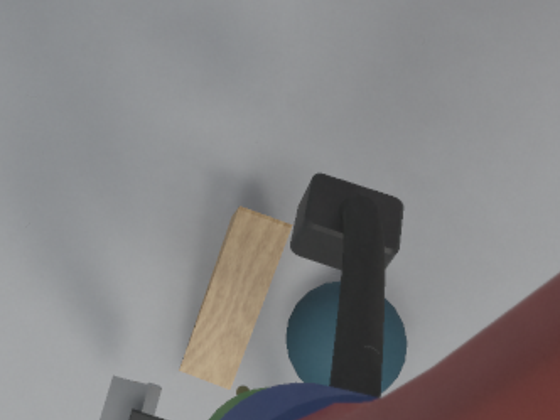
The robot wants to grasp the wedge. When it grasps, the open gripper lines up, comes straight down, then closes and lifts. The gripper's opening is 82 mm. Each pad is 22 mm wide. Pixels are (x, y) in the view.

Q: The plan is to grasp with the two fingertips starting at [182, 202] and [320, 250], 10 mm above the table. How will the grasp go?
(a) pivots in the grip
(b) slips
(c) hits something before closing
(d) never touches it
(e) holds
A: e
